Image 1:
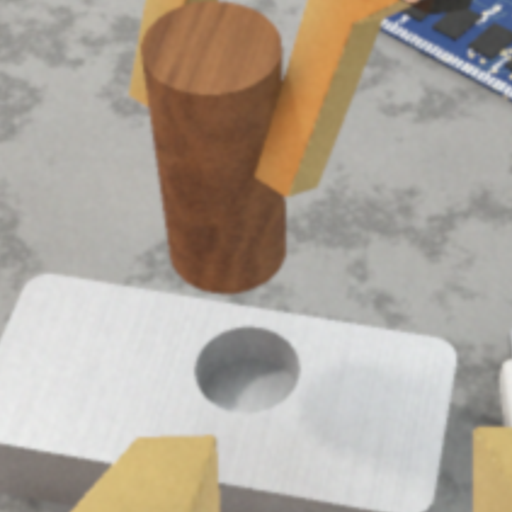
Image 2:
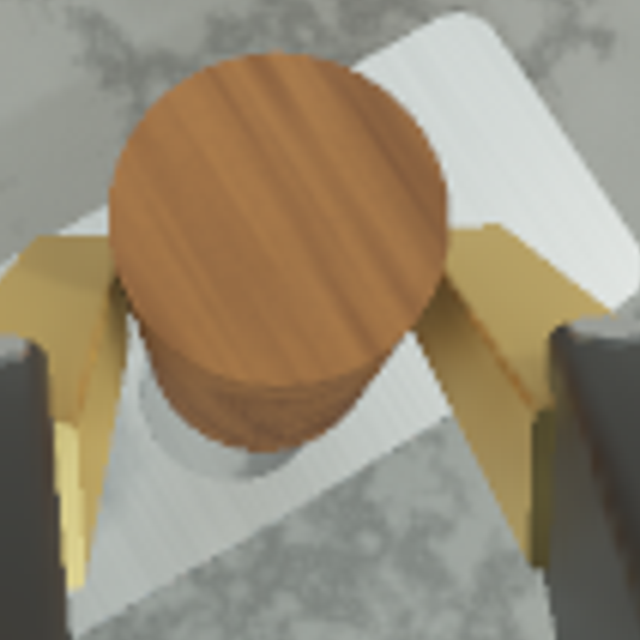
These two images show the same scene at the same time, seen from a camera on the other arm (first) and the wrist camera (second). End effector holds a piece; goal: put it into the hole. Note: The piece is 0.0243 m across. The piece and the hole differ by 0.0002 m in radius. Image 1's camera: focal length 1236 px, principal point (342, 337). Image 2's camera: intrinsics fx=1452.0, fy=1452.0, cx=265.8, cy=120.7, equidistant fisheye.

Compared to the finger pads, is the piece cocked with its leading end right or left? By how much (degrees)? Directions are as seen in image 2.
0°
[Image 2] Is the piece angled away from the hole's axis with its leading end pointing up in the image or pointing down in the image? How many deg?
0°
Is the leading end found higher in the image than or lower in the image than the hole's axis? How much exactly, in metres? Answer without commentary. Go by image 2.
higher, 0.0002 m
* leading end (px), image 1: (228, 248)
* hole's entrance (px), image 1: (247, 368)
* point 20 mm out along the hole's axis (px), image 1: (243, 316)
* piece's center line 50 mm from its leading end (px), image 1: (213, 62)
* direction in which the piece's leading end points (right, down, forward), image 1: [-0.02, 0.59, 0.80]
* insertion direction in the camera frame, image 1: [-0.02, 0.59, 0.80]
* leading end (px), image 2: (262, 338)
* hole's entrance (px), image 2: (232, 389)
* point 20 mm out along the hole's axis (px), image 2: (232, 368)
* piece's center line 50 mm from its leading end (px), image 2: (278, 226)
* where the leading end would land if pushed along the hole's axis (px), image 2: (255, 388)
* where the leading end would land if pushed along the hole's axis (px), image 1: (237, 361)
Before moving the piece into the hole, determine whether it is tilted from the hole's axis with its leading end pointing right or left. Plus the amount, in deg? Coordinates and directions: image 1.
0°
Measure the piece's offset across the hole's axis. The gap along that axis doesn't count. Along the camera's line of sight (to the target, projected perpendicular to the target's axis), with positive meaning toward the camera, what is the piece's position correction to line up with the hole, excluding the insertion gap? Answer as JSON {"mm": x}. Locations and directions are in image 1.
{"mm": 2.2}
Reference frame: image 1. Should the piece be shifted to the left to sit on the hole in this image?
No
